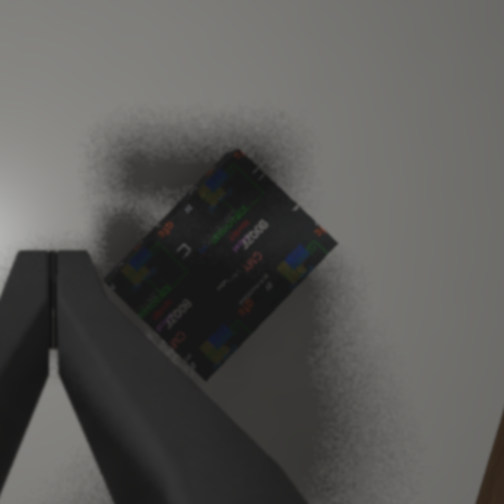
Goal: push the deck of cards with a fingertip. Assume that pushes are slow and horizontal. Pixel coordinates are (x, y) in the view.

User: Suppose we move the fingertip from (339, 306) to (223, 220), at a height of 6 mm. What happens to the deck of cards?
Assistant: It slides, and turns counterclockwise by about 40° (seen from above).

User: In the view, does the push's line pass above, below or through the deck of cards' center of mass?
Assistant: Above it

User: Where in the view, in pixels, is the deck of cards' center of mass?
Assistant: (216, 262)

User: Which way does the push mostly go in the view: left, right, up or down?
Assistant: left
